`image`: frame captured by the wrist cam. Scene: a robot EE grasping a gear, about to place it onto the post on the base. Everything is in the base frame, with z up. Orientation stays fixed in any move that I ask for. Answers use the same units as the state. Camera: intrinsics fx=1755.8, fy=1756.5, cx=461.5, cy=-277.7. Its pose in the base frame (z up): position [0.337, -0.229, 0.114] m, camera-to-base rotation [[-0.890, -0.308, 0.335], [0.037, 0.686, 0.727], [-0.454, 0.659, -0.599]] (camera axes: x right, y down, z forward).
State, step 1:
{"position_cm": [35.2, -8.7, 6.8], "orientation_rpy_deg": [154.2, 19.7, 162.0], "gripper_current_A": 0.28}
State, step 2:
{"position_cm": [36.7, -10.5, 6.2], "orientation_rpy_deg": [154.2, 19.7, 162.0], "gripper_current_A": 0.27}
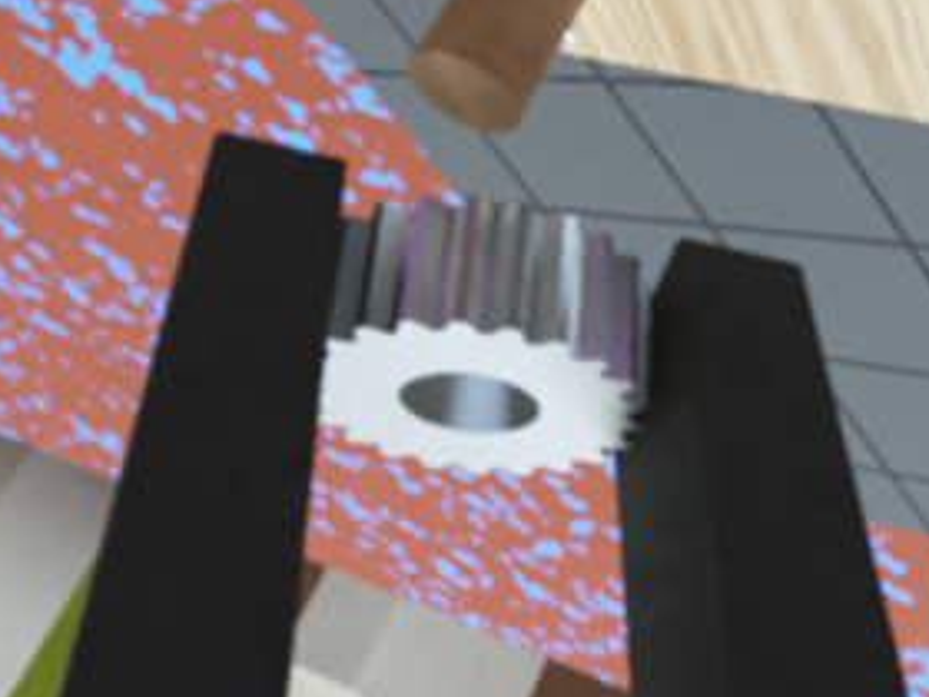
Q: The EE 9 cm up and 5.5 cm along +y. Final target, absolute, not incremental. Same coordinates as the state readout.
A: [36.7, -5.0, 15.2]
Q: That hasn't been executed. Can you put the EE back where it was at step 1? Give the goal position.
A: [35.2, -8.7, 6.8]
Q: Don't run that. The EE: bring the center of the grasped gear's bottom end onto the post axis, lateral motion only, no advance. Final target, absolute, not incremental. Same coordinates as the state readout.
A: [37.4, -11.0, 6.2]
